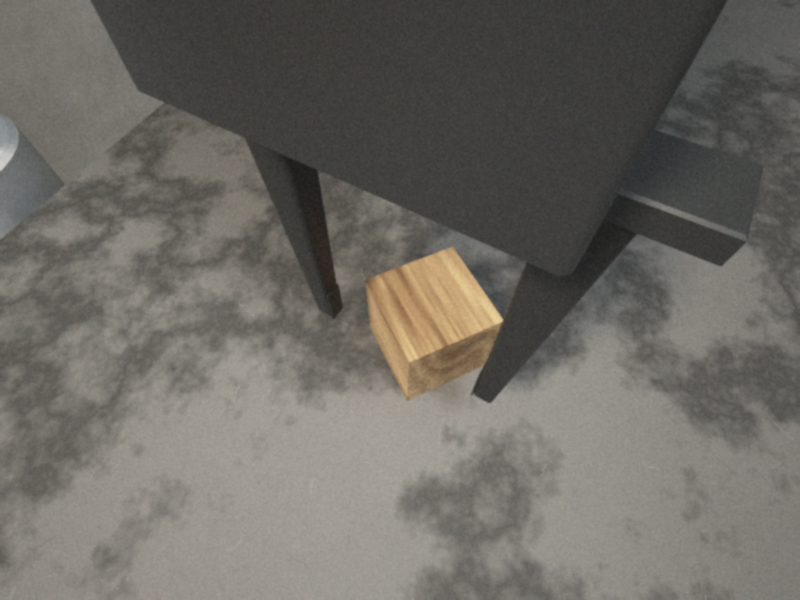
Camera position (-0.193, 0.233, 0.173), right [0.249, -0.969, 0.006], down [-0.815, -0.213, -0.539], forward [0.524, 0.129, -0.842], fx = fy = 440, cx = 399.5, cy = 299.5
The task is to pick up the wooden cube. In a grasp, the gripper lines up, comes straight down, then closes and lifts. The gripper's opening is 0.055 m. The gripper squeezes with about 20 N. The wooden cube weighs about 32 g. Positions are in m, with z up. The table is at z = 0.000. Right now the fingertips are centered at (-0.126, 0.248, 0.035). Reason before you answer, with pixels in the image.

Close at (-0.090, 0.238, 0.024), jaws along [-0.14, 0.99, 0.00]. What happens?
Open fingertips: (380, 283) and (514, 296)
Their height above the table: 0.024 m
Way in: clear.
The fingers overlap it by 0.014 m from their tips.
They meet a corner or a slope.
That's too steep for friction to hold.
Answer: It slips out as the fingers close.
